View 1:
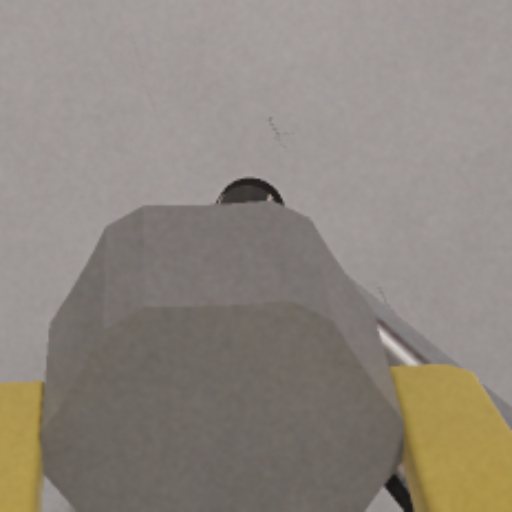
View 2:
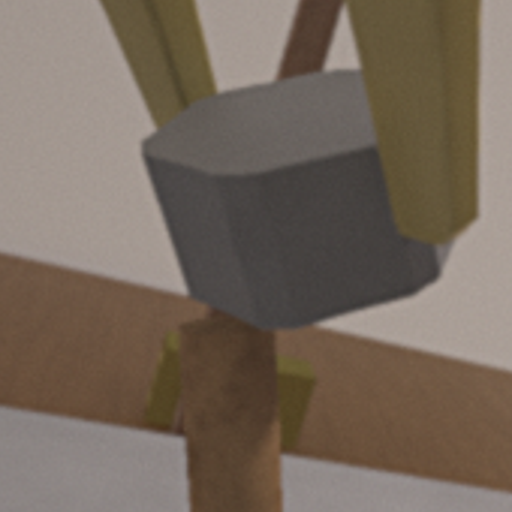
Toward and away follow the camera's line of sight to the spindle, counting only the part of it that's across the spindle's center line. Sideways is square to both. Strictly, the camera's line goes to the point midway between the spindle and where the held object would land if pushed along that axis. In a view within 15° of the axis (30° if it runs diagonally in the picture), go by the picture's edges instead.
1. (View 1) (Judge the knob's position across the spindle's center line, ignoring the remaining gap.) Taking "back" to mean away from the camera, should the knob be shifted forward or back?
back
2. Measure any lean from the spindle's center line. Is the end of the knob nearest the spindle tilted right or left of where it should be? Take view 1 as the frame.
left
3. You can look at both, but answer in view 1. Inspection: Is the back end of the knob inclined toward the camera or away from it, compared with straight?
The back end is inclined 15° away from the camera.
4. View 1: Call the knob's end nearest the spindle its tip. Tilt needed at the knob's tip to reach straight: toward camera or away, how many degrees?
Away, 15°
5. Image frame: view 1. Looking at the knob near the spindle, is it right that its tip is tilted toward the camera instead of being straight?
Yes
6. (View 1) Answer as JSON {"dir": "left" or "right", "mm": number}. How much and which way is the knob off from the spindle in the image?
{"dir": "right", "mm": 1}
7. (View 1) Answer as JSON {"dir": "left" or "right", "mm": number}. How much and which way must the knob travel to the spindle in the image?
{"dir": "left", "mm": 1}
